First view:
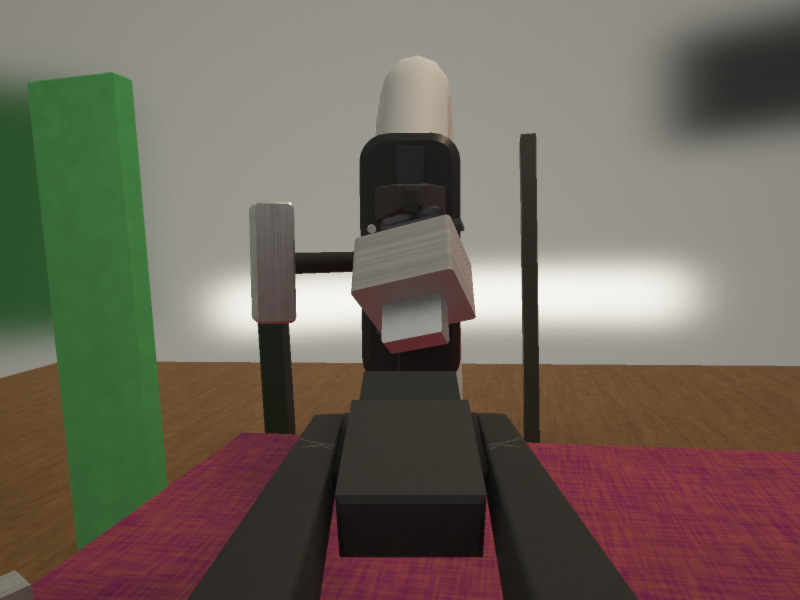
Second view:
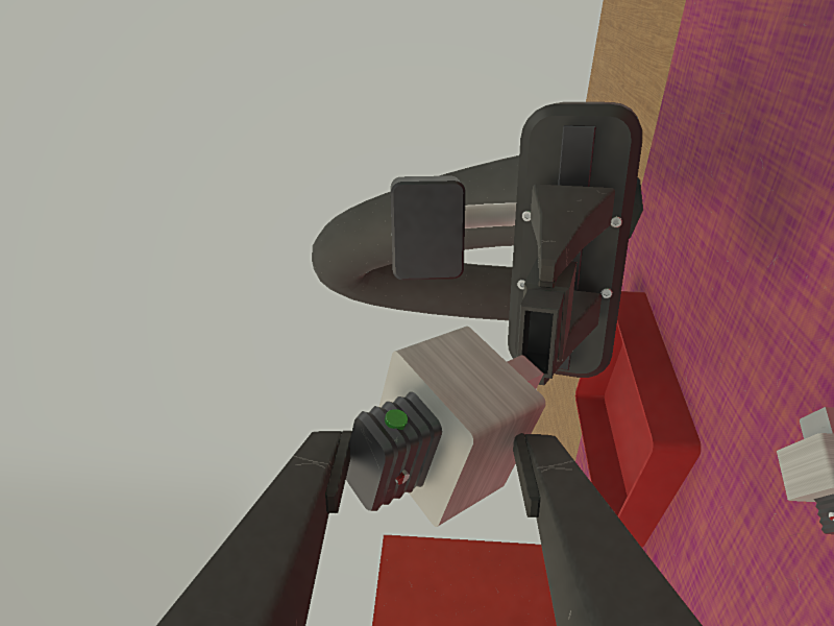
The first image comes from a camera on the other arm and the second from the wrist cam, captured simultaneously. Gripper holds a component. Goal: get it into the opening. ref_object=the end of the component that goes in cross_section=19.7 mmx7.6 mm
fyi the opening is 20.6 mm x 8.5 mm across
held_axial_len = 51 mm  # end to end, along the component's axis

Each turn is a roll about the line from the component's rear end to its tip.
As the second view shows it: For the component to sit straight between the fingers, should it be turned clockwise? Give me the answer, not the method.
No
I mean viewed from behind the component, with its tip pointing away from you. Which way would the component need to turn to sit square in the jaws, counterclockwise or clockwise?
Counterclockwise
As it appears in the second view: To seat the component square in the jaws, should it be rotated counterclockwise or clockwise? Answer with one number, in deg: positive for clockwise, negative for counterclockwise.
-20
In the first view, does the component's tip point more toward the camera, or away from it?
Toward
